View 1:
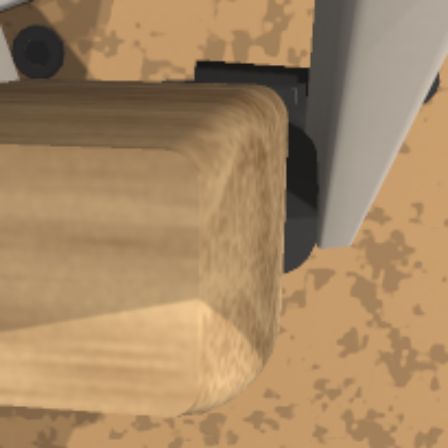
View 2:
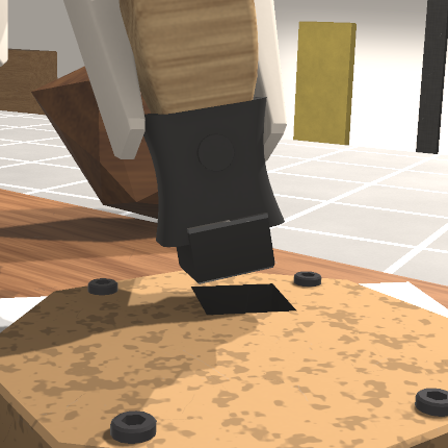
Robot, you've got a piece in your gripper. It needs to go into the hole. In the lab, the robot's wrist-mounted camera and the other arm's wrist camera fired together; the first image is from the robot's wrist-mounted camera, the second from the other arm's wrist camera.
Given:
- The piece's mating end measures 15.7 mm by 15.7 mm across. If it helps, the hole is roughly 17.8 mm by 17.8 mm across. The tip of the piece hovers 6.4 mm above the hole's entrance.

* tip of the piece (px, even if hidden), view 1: (236, 152)
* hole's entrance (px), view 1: (265, 142)
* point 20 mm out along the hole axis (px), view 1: (270, 181)
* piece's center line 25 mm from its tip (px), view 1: (194, 183)
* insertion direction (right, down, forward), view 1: [0.00, -0.46, 0.89]
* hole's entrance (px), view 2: (241, 298)
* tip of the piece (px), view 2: (226, 268)
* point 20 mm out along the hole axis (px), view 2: (245, 201)
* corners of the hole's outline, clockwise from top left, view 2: (190, 286), (272, 283), (297, 310), (206, 315)
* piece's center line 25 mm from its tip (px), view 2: (206, 144)
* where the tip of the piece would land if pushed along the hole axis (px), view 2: (225, 299)
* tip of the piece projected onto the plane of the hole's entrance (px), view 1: (236, 141)

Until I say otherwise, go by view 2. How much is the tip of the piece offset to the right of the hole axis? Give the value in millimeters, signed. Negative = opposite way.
-3

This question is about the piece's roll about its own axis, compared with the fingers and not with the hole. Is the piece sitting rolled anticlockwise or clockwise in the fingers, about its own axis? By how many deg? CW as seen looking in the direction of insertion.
5.5° clockwise

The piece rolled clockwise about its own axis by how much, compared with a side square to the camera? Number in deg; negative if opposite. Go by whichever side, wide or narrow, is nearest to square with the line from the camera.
-13.4

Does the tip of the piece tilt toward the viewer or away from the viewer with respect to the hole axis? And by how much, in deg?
1.9° toward

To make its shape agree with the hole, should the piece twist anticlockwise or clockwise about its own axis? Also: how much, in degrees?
3.6° clockwise

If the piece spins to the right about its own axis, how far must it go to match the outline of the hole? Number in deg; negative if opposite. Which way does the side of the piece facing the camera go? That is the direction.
-3.6

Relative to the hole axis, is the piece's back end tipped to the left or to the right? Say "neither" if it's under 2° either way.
left

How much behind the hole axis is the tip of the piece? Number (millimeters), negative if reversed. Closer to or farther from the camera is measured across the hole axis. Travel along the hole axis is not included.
-1

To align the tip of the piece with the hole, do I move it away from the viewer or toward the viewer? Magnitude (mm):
1 mm away

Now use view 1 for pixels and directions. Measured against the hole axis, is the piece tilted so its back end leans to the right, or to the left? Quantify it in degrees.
9.6° left

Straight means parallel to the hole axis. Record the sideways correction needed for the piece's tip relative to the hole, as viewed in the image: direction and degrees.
Left, 9.6°
